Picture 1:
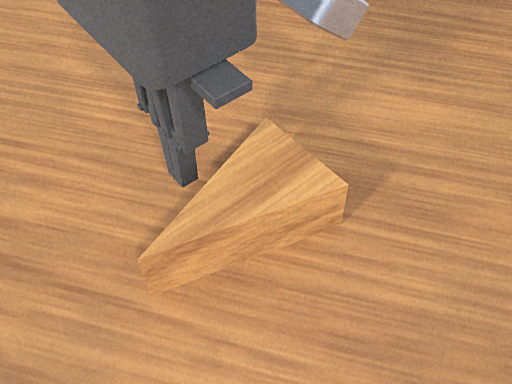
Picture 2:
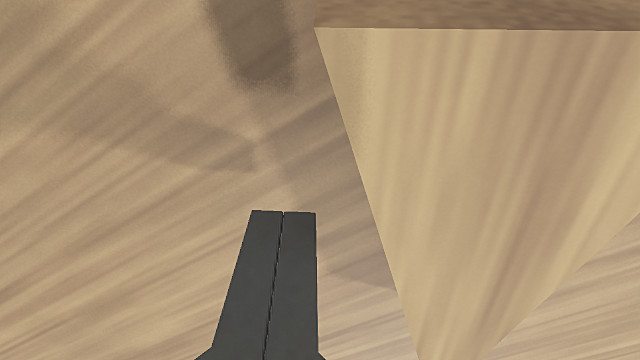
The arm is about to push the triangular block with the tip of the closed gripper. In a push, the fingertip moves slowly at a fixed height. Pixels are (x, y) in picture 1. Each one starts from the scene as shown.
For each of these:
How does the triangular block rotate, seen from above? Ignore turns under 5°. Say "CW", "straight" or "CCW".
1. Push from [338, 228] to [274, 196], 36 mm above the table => CCW
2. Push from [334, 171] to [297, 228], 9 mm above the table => CW
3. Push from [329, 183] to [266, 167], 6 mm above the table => CCW
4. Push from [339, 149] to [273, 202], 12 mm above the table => straight
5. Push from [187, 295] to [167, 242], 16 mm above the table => CW
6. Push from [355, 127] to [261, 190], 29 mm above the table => straight
